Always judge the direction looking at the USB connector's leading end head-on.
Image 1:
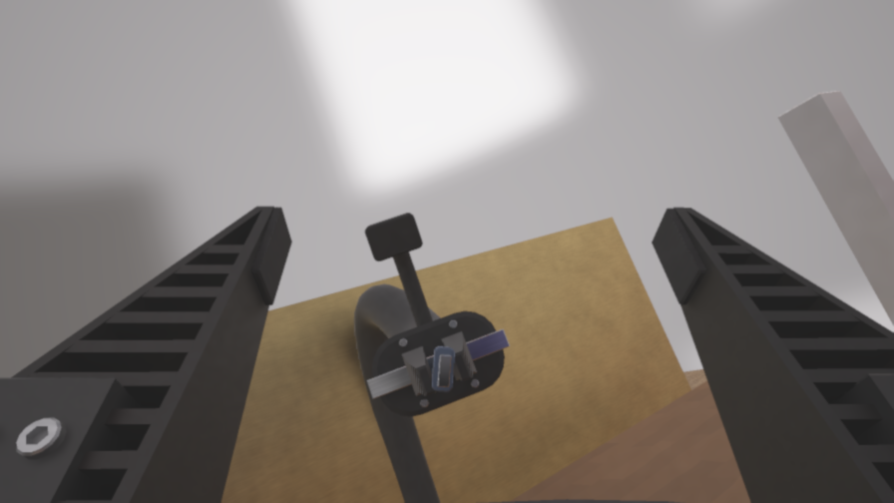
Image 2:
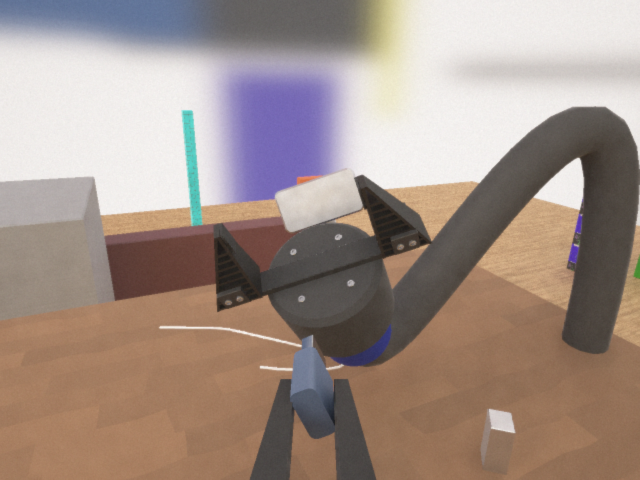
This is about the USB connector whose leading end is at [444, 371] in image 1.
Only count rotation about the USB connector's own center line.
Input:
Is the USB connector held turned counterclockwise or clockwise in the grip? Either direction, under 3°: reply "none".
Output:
Clockwise

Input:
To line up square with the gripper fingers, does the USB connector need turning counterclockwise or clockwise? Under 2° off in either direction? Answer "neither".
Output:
Counterclockwise
